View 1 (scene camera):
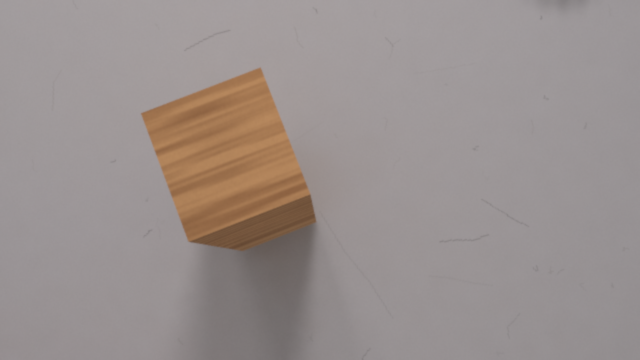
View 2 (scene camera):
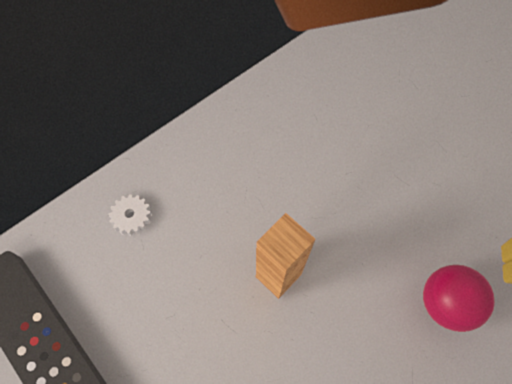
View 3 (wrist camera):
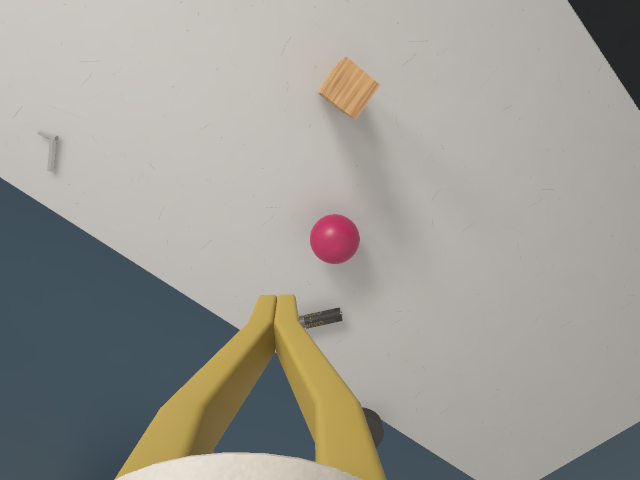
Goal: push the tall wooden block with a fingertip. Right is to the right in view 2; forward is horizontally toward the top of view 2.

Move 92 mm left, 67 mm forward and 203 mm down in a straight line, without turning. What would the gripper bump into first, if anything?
The tall wooden block
